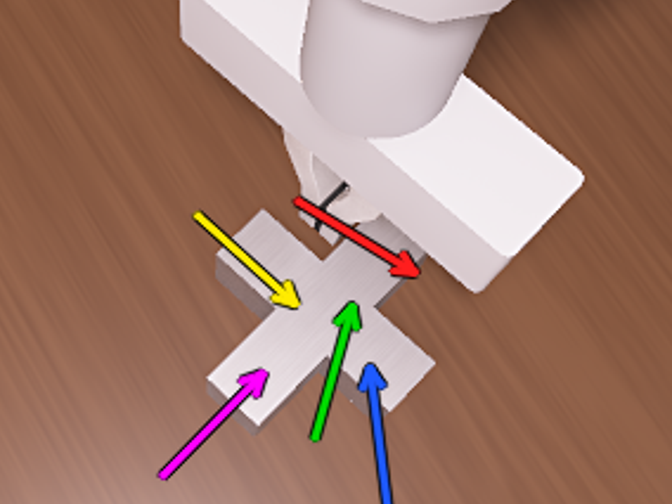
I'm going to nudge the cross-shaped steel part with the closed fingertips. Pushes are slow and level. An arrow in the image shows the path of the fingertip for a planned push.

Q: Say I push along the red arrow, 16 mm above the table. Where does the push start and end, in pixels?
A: From (297, 201) to (414, 272)

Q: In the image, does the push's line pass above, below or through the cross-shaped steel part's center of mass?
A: Above it

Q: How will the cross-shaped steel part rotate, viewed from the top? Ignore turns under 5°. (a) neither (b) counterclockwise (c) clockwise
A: c
